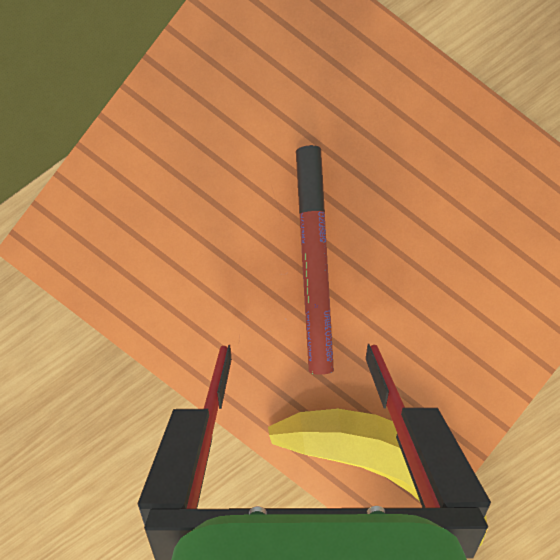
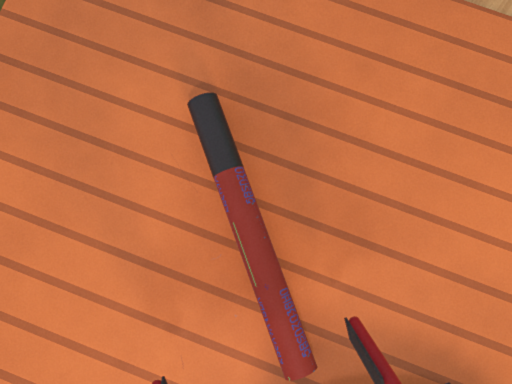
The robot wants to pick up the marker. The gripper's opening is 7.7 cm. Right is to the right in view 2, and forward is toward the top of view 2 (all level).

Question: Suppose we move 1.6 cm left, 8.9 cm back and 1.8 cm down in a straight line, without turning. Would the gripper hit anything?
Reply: Yes
